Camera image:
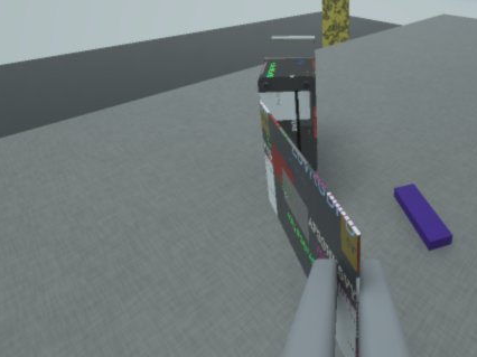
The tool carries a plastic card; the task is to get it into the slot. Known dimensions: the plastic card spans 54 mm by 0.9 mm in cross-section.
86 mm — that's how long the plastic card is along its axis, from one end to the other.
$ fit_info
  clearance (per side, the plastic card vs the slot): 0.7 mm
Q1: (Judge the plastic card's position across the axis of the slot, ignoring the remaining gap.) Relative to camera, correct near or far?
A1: Far
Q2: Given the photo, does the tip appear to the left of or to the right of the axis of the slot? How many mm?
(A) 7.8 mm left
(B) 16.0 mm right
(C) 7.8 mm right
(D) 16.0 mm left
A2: D
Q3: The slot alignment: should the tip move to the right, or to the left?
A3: right
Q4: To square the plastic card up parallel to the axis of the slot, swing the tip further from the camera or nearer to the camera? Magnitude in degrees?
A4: 5.4° nearer
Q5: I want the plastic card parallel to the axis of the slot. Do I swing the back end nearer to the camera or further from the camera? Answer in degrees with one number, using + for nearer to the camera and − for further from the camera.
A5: -5.4
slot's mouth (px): (298,128)
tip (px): (265,152)
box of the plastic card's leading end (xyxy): [259, 103, 270, 197]
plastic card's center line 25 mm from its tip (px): (282,182)
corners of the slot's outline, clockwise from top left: (294,90), (298,90), (301,162), (298,162)
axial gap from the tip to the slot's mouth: 58.4 mm
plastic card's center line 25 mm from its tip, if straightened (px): (257,188)
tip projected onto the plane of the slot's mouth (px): (276,100)
